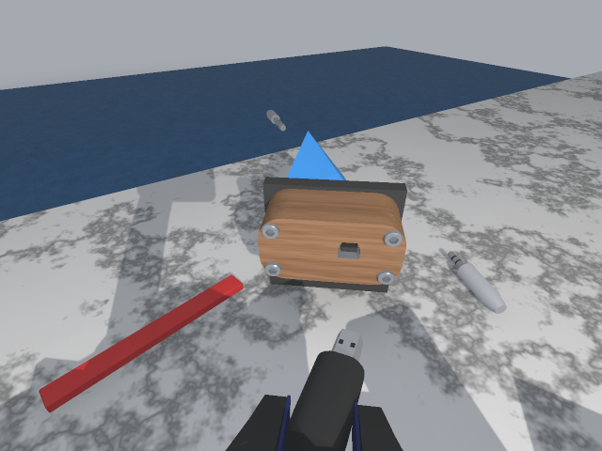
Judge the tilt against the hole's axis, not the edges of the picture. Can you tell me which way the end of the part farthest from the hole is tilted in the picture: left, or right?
Left

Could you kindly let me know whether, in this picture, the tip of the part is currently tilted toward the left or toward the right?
The tip is tilted toward the right.

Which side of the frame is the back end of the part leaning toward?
Left

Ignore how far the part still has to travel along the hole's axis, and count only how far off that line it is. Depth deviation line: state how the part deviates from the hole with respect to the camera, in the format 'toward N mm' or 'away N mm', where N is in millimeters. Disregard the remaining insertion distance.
away 6 mm

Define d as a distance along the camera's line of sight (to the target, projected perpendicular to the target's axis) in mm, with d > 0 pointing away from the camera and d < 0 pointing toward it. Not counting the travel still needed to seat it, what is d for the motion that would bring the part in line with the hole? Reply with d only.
-6

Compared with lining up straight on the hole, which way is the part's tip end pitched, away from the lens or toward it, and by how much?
Away from the lens, 11°

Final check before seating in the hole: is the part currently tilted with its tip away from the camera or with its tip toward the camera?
It is tilted with its tip 11° away from the camera.
